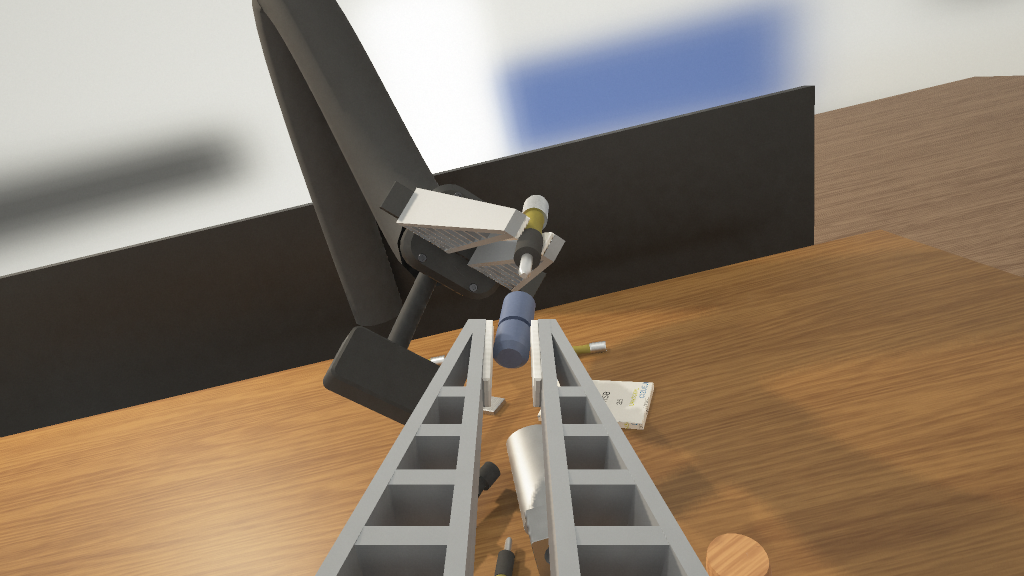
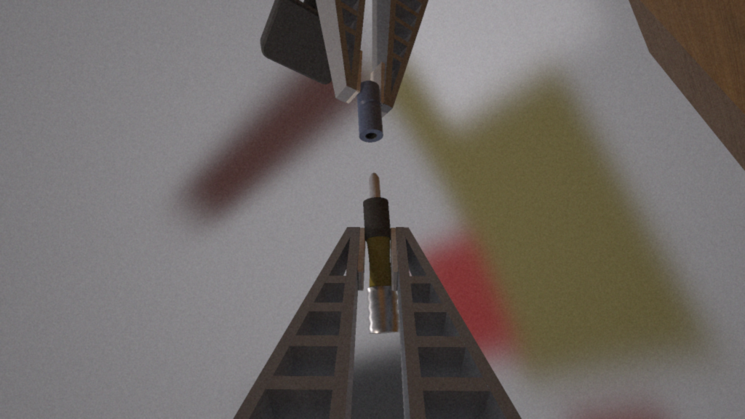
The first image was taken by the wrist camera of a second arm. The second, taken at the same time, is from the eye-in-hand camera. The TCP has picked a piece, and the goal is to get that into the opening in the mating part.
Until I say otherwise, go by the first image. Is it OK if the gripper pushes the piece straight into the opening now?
Yes. It's lined up and straight, so push it straight in.
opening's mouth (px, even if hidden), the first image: [519, 304]
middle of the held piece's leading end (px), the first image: [524, 275]
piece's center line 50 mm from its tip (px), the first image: [535, 211]
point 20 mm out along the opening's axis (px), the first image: [525, 269]
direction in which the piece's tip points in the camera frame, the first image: [-0.11, 0.53, -0.84]
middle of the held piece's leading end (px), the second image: [373, 174]
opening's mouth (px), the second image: [371, 136]
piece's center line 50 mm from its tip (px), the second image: [383, 313]
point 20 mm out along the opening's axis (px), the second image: [374, 183]
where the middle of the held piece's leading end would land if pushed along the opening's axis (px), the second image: [371, 135]
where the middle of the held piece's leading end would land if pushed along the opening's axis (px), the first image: [519, 304]
